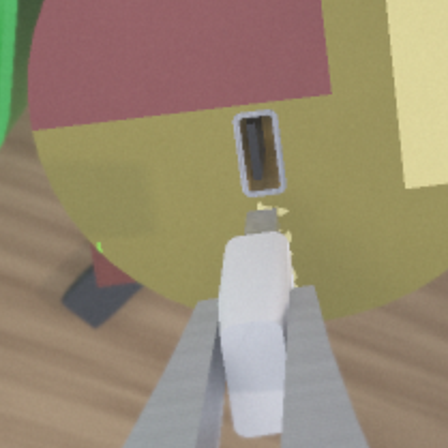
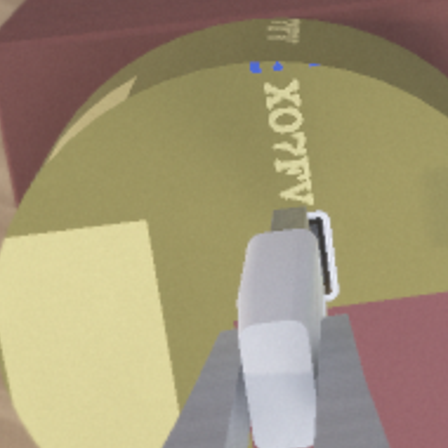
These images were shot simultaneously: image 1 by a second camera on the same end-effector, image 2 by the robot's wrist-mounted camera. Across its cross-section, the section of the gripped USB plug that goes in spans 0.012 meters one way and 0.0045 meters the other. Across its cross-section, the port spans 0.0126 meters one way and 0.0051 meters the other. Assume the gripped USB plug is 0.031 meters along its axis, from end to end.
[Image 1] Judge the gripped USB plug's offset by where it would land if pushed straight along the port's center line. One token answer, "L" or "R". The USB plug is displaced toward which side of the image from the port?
R

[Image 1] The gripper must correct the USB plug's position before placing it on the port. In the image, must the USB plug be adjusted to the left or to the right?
To the left

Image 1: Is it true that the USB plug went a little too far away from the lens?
Yes
